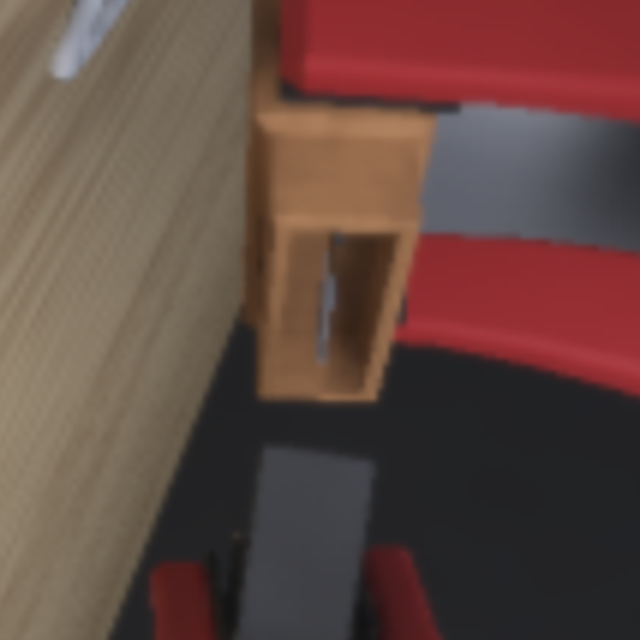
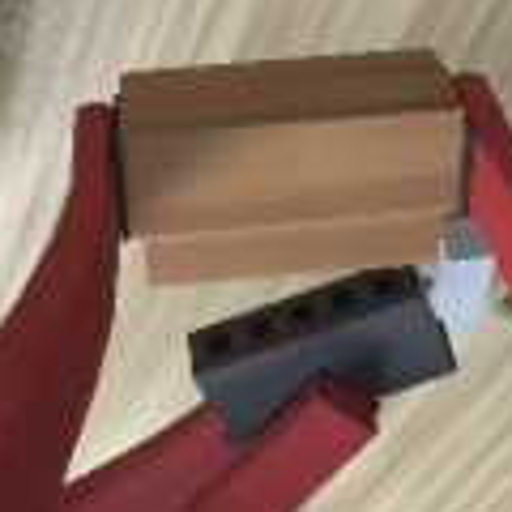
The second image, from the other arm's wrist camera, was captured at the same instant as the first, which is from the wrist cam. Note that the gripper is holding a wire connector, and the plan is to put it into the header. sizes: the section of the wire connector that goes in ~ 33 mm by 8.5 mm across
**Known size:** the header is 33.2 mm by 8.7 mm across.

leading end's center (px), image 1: x=311, y=455
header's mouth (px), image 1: x=329, y=321
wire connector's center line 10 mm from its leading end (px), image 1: x=295, y=569
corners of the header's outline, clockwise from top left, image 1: x=289, y=230, x=399, y=234, x=361, y=396, x=273, y=393
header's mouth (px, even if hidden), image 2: x=289, y=249
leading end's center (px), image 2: x=300, y=314
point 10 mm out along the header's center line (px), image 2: x=290, y=310
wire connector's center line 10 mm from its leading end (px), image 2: x=324, y=358
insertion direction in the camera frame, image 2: [-0.09, -0.86, -0.50]
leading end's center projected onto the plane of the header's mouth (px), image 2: x=300, y=241
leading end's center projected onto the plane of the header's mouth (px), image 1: x=312, y=328
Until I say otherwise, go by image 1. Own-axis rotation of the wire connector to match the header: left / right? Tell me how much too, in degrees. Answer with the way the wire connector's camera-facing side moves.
0.0°
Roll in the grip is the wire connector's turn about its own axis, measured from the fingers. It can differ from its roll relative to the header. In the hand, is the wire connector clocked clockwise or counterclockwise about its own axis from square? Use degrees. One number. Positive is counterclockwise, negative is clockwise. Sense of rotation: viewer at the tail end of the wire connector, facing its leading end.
4.4
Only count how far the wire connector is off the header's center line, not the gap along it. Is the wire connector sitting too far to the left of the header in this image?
Yes
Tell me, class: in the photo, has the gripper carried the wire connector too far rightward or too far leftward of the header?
It has carried it too far leftward.
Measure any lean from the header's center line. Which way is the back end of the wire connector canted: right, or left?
It's canted left.
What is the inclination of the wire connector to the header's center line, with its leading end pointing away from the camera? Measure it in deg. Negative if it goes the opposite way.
-19.4
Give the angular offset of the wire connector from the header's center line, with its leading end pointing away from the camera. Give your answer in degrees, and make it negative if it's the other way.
-19.4
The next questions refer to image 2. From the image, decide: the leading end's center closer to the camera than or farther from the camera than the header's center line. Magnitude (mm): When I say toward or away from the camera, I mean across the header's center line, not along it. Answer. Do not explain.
2 mm farther
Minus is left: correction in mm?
-1 mm
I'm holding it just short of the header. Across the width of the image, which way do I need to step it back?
To the left.
